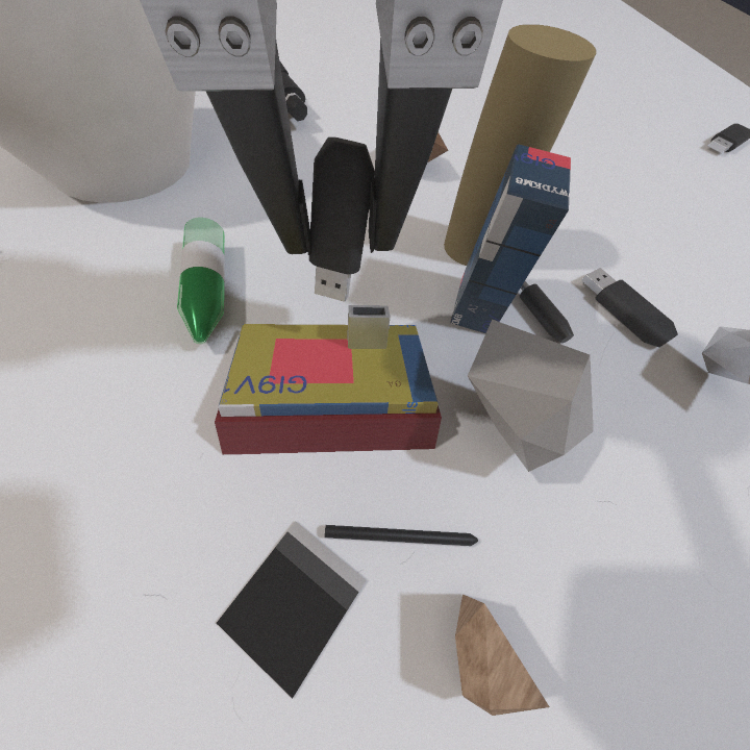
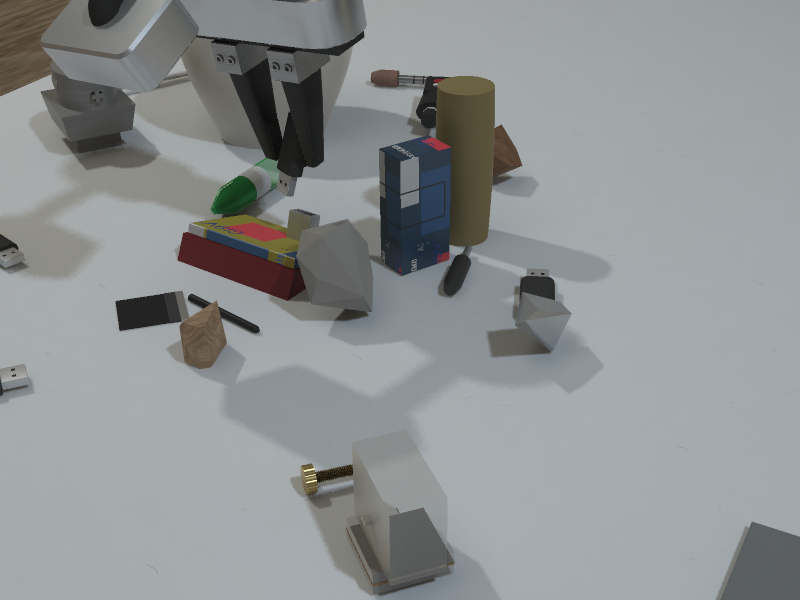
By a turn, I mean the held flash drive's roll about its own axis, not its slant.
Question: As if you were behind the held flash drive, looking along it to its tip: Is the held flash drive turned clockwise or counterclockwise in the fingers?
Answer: clockwise
